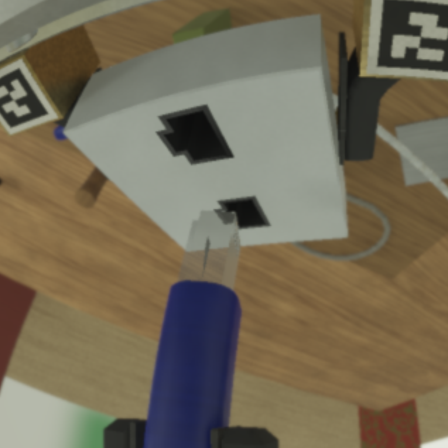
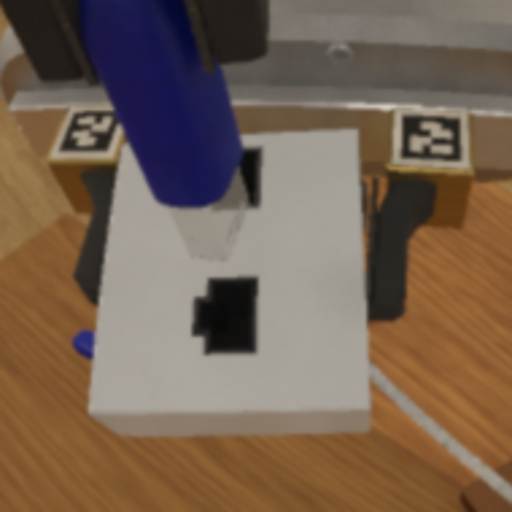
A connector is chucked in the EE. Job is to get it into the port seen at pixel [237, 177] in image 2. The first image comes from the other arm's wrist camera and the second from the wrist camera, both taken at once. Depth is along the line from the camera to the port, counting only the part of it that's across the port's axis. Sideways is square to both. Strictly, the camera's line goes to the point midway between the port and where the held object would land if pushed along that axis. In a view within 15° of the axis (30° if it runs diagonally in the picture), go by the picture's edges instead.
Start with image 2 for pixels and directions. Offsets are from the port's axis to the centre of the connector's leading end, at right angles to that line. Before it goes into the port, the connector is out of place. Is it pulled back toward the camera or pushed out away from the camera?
Pulled back
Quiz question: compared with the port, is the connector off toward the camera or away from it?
Toward it
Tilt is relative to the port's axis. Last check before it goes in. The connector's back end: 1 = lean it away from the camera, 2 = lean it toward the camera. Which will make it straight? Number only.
2
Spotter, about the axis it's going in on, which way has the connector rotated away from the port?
Clockwise
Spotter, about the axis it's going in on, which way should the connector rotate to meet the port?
Counterclockwise
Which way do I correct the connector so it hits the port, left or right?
right
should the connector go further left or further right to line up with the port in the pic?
further right
